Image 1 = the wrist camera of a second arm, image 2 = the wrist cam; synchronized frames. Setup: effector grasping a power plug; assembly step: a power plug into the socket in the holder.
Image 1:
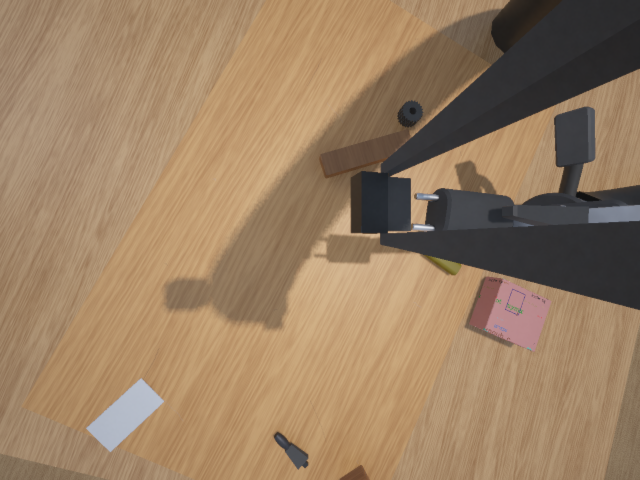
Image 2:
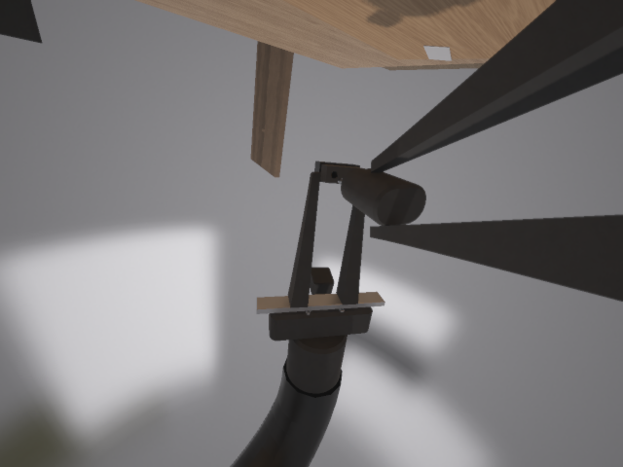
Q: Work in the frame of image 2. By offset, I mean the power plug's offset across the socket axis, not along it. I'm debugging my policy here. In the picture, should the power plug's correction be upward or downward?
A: Upward

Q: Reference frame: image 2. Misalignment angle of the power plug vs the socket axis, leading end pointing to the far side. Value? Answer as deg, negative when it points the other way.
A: -4.9

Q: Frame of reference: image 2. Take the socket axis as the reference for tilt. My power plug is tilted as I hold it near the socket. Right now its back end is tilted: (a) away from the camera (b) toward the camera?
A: a

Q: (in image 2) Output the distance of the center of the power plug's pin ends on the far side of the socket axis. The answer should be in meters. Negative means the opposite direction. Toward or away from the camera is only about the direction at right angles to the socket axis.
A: 0.0039

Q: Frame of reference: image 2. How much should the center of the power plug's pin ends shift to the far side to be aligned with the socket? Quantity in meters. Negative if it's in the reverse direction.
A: -0.0039

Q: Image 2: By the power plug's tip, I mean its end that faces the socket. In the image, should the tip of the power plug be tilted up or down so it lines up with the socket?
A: down

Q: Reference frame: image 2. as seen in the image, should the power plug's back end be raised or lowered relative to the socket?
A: it should be raised.

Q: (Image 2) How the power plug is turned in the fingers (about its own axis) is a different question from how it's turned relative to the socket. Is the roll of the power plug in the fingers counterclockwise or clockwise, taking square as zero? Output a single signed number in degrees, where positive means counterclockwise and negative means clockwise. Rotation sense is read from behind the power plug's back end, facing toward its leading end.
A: 7.8

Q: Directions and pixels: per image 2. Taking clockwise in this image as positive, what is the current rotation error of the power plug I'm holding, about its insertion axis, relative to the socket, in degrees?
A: -6.3°

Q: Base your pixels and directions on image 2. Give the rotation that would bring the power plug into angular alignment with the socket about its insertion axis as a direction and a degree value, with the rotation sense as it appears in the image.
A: clockwise 6.3 deg
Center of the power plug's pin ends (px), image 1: [413, 211]
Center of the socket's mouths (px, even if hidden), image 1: [404, 206]
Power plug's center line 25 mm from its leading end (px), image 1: [449, 214]
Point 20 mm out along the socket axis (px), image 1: [431, 207]
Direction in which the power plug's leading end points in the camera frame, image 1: [-0.98, -0.07, -0.19]
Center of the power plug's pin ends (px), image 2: [352, 180]
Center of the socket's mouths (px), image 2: [346, 175]
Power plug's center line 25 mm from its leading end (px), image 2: [367, 188]
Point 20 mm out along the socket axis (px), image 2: [356, 179]
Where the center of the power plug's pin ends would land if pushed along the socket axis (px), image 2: [349, 179]
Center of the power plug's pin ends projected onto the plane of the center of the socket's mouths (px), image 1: [407, 211]

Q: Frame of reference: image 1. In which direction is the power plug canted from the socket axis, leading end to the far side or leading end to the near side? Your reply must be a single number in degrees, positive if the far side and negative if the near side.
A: 5.6
